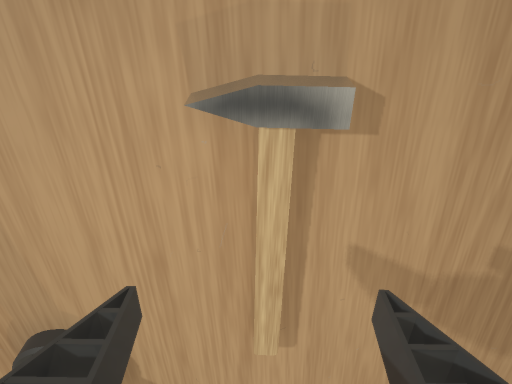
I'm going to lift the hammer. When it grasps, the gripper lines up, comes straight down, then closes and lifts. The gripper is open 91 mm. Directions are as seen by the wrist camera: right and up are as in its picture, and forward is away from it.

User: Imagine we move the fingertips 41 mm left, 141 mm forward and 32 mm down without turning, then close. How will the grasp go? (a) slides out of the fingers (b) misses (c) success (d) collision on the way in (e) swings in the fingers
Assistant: d
